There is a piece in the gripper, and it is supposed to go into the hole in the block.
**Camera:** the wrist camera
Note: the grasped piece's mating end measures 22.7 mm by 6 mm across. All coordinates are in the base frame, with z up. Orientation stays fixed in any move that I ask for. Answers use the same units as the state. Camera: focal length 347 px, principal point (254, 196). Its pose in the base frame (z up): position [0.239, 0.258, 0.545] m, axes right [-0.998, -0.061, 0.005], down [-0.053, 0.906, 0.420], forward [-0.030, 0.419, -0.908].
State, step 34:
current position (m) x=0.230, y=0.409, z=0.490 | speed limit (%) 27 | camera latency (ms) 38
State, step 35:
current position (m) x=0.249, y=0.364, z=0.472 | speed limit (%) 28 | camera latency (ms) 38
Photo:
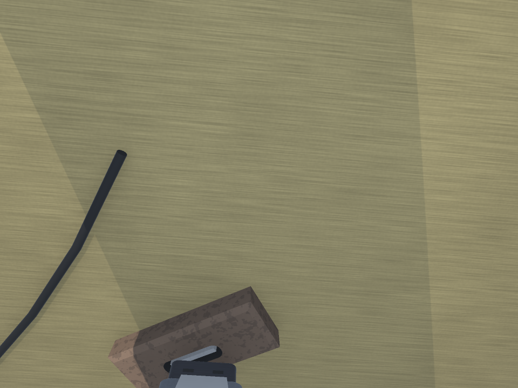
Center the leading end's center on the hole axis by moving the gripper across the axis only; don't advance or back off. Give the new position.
x=0.253, y=0.364, z=0.472

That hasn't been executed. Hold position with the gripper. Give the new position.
x=0.249, y=0.364, z=0.472

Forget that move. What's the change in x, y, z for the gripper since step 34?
x=0.019, y=-0.045, z=-0.018
